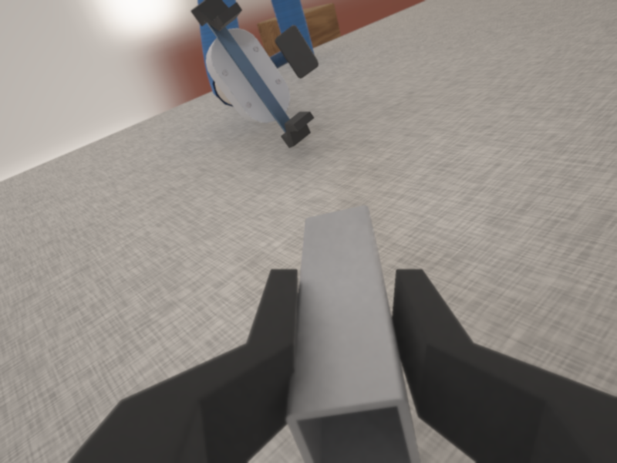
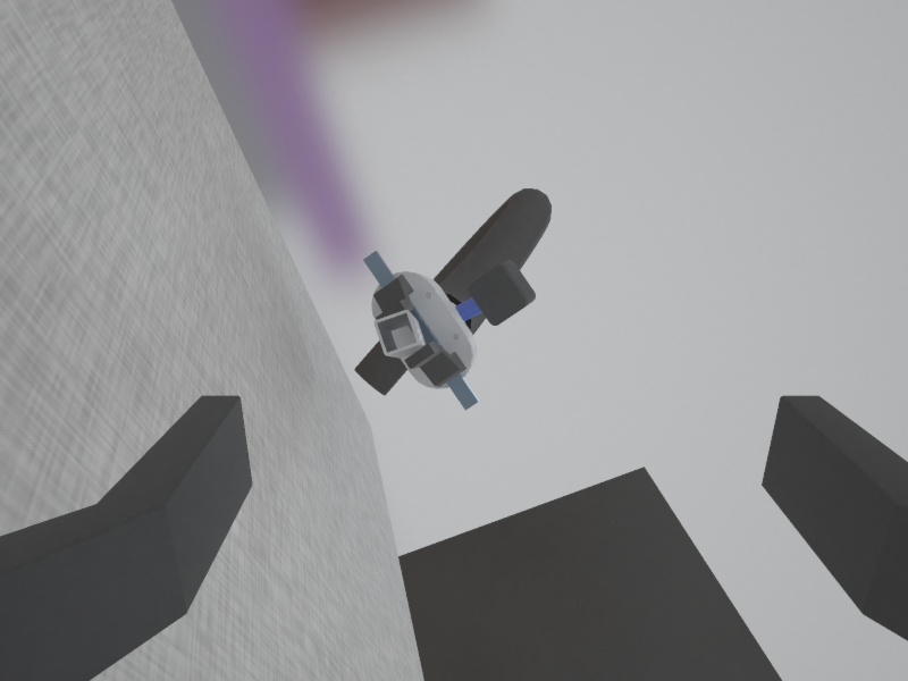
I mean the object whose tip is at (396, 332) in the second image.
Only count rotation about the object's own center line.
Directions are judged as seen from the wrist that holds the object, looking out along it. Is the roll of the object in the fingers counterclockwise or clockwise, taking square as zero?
counterclockwise
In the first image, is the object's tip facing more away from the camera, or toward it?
away
